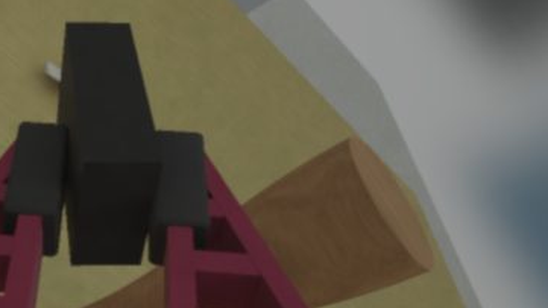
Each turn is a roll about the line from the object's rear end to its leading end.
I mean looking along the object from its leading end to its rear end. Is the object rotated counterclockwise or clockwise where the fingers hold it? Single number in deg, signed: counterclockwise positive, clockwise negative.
4.4
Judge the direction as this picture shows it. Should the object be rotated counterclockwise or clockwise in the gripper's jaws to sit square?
counterclockwise
